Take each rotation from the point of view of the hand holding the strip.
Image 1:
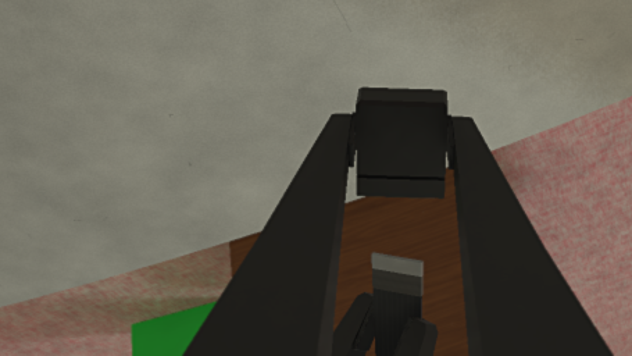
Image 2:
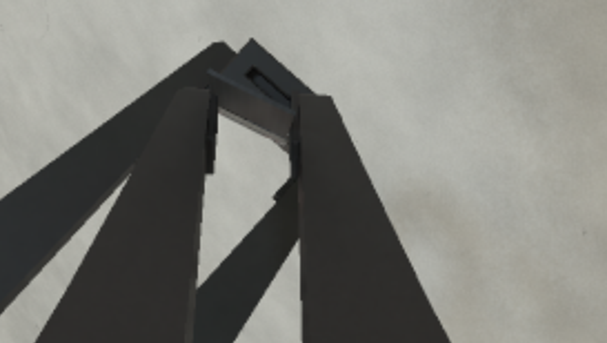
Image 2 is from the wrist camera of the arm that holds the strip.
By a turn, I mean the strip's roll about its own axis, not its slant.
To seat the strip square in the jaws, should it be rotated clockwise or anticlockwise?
anticlockwise
